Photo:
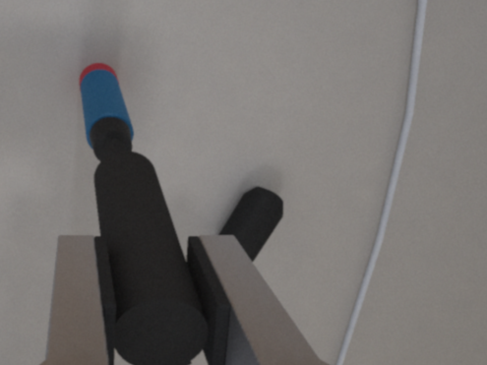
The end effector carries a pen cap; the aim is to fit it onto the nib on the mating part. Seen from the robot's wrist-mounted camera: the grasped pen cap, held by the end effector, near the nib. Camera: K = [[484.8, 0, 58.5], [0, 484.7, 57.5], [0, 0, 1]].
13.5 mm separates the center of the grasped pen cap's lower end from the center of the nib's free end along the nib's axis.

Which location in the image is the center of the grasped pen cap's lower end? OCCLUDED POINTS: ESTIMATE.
(124, 177)
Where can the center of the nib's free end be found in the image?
(114, 157)
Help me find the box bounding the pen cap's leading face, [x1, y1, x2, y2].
[93, 150, 155, 203]
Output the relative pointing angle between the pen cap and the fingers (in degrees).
6 degrees
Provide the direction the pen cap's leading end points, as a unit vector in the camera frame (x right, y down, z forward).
[0.00, -0.34, 0.94]
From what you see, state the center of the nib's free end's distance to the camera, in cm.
16.1 cm
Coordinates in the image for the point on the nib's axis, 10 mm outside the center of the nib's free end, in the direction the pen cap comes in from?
(118, 174)
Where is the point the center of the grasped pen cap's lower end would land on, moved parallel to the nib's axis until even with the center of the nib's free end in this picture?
(119, 153)
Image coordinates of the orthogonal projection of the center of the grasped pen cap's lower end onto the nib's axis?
(120, 181)
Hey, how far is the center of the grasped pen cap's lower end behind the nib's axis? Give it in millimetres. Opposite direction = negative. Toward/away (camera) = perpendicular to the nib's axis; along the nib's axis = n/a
-0.9
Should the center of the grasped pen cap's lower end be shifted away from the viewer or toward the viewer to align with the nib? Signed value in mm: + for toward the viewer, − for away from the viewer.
-0.9
